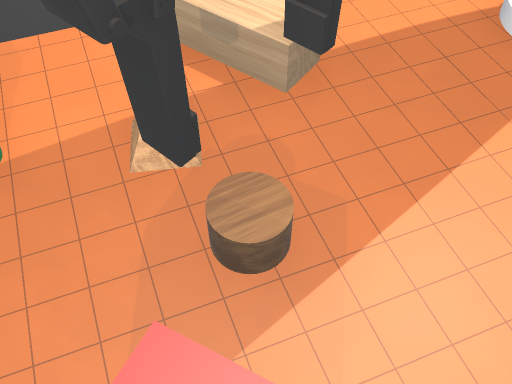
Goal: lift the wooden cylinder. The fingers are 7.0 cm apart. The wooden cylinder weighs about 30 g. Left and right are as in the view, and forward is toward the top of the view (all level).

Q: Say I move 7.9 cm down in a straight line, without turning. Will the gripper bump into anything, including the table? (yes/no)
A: no
